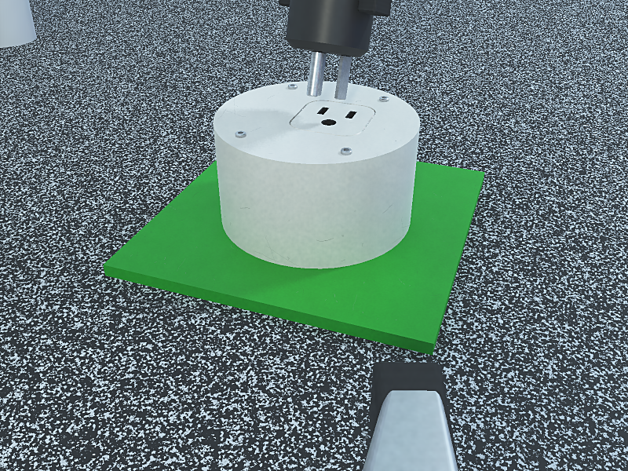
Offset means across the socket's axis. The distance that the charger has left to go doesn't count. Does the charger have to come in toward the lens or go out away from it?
out
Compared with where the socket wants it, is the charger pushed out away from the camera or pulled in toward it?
Pulled in
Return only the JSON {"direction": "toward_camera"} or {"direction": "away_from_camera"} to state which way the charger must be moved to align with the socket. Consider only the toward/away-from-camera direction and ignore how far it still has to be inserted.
{"direction": "away_from_camera"}
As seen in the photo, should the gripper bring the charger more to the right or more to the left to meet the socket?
It should bring it more to the right.
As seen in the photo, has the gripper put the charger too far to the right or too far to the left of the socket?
It has put it too far to the left.
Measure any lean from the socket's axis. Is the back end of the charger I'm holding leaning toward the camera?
No.
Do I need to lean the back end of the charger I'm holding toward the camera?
Yes.
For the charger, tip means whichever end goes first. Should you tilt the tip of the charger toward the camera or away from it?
away
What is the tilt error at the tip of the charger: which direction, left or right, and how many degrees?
Left, 7°
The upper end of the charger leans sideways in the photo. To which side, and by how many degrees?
Right, 7°
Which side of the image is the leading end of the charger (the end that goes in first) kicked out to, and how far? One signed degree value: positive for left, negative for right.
7°
